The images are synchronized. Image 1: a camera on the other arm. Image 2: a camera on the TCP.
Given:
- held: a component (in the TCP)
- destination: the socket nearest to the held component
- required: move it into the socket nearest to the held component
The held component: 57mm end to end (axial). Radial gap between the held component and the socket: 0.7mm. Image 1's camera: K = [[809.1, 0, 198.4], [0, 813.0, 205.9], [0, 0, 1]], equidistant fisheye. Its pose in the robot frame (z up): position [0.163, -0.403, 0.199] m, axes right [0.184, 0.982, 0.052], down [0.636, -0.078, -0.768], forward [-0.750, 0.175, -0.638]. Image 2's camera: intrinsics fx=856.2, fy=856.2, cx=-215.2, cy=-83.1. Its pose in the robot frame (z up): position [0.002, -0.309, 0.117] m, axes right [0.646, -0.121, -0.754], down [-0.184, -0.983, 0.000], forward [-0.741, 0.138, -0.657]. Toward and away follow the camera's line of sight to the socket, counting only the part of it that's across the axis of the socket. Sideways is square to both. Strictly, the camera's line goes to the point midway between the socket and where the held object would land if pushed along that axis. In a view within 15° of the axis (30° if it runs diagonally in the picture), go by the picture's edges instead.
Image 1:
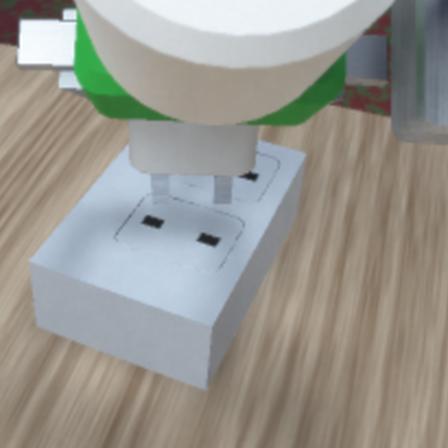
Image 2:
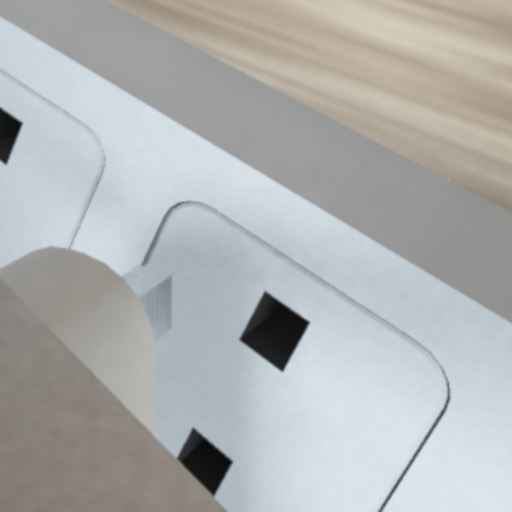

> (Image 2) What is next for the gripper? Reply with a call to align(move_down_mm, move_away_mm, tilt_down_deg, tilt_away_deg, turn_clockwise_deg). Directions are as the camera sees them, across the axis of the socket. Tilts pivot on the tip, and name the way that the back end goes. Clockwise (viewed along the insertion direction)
align(6.1, -0.5, -2, 0, 23)
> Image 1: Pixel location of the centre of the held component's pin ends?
[191, 200]
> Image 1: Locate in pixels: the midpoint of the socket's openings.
[180, 230]
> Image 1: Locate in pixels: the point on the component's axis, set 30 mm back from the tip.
[193, 132]
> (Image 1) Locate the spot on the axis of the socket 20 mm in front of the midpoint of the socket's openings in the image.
[182, 187]
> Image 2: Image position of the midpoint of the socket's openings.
[236, 400]
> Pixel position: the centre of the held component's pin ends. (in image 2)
[157, 385]
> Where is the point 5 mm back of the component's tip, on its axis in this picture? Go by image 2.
[138, 402]
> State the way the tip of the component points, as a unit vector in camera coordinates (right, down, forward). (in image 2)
[0.74, -0.02, 0.68]
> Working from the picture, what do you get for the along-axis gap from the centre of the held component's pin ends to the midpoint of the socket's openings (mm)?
9.9 mm
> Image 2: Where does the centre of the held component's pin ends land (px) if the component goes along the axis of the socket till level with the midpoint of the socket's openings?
[193, 357]
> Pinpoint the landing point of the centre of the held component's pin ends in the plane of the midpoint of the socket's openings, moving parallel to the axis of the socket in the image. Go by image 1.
[190, 221]
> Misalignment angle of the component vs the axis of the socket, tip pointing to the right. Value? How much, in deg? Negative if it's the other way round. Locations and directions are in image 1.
1
